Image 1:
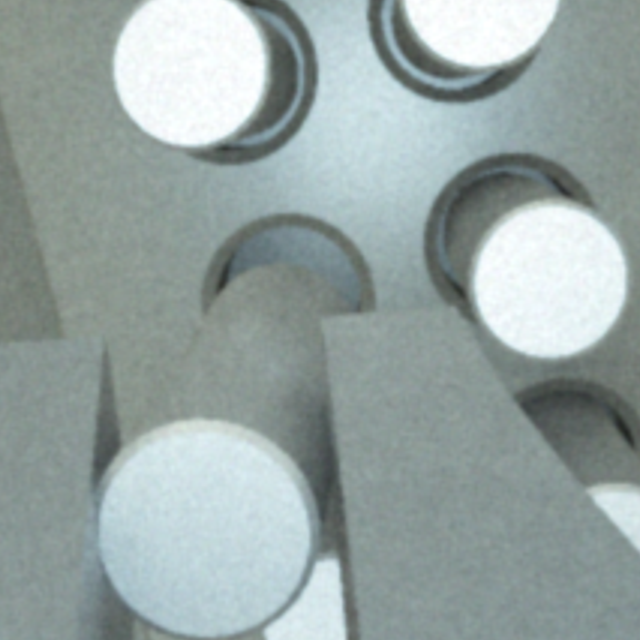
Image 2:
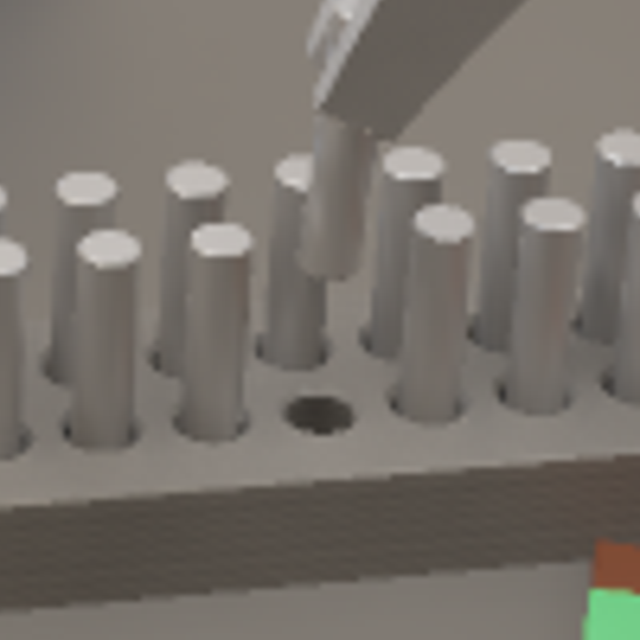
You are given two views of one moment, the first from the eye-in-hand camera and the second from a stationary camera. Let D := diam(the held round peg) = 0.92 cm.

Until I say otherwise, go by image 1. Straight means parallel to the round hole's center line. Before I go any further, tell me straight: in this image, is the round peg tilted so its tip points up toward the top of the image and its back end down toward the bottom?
Yes
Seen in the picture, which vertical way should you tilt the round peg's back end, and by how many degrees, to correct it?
Up, 3°
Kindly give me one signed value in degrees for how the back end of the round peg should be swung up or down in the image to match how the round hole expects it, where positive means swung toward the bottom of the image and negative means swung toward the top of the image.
-3°
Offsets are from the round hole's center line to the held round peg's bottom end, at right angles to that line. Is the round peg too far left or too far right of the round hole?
right
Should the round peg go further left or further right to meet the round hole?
left
